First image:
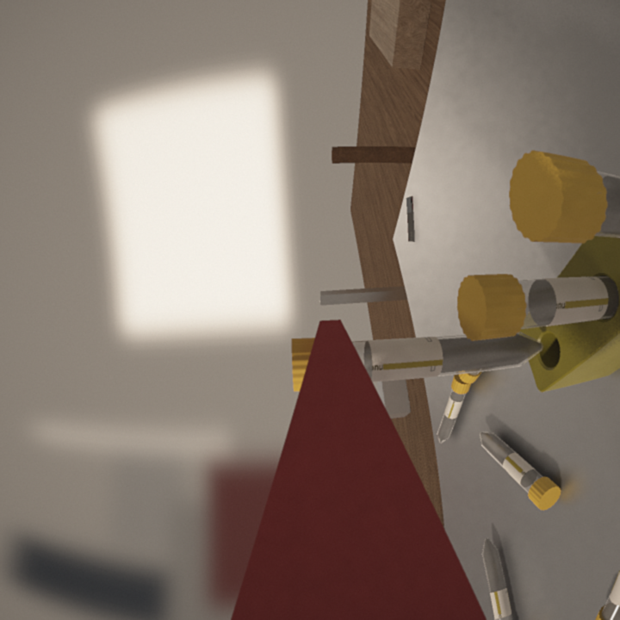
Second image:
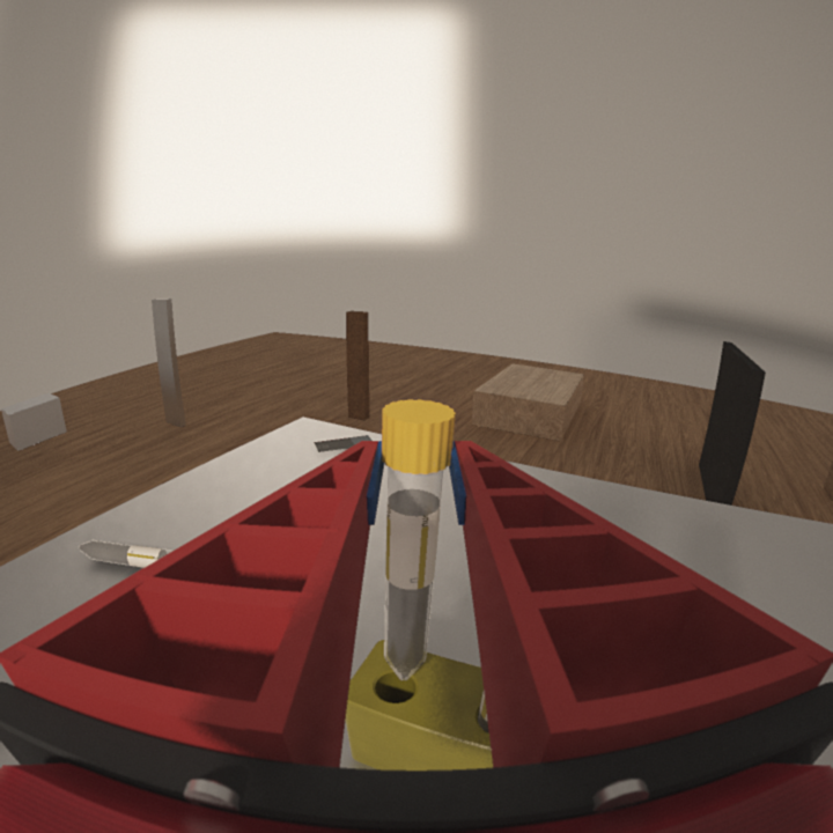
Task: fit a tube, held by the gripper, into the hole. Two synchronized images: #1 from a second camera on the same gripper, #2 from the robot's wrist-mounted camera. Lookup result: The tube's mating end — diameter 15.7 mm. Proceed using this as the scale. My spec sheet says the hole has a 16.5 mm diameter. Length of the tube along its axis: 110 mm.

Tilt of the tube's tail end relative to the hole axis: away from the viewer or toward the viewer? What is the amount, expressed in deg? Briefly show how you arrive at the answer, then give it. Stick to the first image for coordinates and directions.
If it were straight, the tube would be seen about 52° from end-on
It's seen about 50° from end-on
Its tail end leans 52 - 50 = 2° toward the viewer, so its tip points away from the viewer
Answer: toward, 2 degrees
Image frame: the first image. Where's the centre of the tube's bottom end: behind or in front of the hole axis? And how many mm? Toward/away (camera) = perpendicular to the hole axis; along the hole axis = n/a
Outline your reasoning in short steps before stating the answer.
The first image: tip at (540, 346), hole at (547, 350)
The second image: tip at (403, 676), hole at (395, 686)
Let g be the gap along the axis, d the offset away from the first image's camera, and s the offset downward in the first image
s ≈ -2.5 mm
In the first image it looks 3.3 mm out along the axis: 0.77 g + 0.64 d + 0.01 s = 3.3
In the second image it looks 3.4 mm across the axis (right is positive): -0.67 d - 0.74 s = 3.4
Solving: g = 6.2 mm, d = -2.3 mm
Answer: in front, 2.3 mm
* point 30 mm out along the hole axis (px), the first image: (496, 358)
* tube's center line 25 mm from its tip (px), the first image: (496, 350)
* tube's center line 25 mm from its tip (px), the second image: (406, 635)
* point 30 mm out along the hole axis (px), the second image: (394, 637)
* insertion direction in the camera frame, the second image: [-0.02, 0.94, 0.34]
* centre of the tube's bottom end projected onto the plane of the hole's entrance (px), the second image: (404, 685)
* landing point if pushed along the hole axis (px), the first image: (550, 344)
